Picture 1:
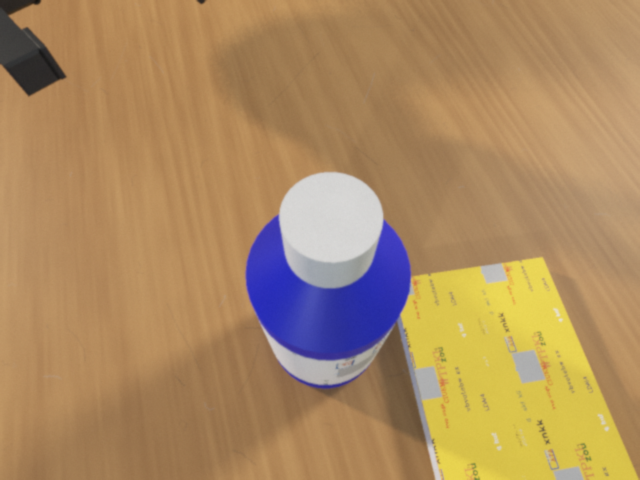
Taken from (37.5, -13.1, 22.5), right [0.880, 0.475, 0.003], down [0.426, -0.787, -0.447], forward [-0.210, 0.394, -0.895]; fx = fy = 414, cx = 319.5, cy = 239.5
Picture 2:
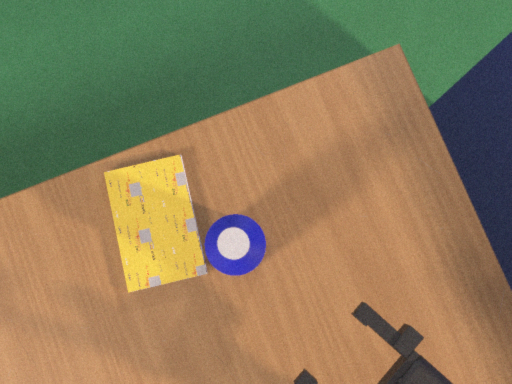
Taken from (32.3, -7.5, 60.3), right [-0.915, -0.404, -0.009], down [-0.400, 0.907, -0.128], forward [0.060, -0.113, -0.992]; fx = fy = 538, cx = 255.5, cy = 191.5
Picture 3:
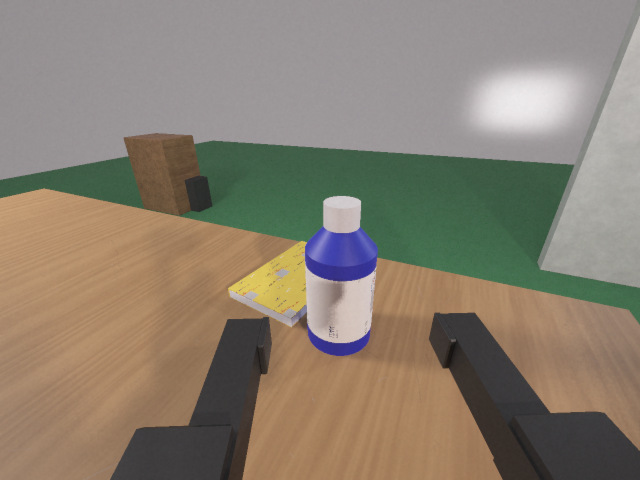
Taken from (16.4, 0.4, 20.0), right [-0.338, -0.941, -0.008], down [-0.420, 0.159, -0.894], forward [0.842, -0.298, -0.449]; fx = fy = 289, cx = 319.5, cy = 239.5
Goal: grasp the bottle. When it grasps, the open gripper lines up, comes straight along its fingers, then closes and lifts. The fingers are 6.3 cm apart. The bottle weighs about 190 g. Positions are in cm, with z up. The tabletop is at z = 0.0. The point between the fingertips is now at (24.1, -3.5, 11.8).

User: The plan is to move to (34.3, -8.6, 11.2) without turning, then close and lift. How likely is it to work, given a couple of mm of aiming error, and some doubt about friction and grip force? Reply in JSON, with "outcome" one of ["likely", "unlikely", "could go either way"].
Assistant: {"outcome": "could go either way"}

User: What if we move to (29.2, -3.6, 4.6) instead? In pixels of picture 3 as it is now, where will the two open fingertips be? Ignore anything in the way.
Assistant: (265, 359) and (361, 356)

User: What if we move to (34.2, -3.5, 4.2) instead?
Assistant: (254, 315) and (332, 312)

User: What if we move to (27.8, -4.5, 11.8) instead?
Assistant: (275, 275) and (399, 272)

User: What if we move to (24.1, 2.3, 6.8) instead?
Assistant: (138, 458) and (293, 452)
